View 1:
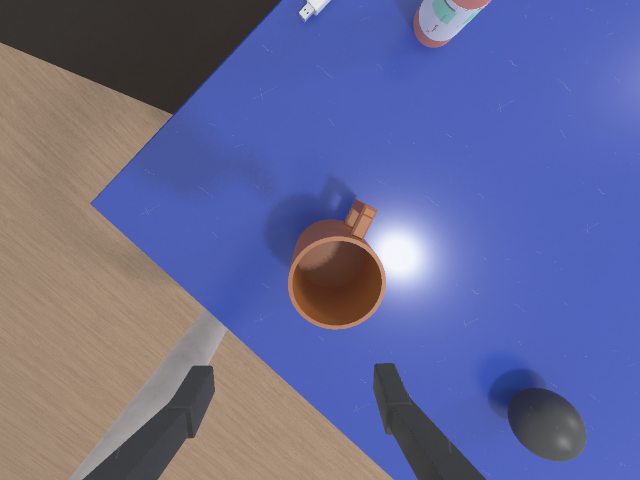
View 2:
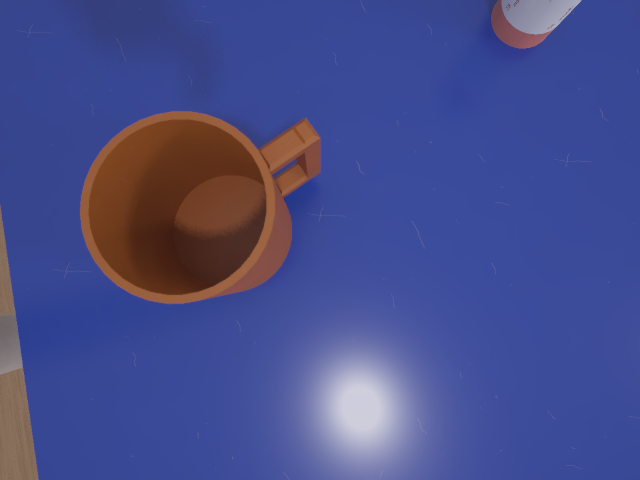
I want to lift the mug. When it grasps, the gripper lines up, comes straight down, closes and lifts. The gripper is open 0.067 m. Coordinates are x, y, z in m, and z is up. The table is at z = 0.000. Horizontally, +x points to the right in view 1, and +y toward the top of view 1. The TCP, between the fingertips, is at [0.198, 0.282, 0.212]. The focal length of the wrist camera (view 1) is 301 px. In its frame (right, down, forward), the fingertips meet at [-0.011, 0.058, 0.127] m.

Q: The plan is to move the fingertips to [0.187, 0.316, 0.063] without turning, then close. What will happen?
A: A finger hits the mug on the way in.

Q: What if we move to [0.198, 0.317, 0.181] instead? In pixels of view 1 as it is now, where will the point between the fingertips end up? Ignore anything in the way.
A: [296, 274]

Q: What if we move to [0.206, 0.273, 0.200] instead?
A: [314, 377]

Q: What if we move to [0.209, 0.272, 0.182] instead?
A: [318, 354]

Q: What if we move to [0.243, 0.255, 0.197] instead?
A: [387, 403]
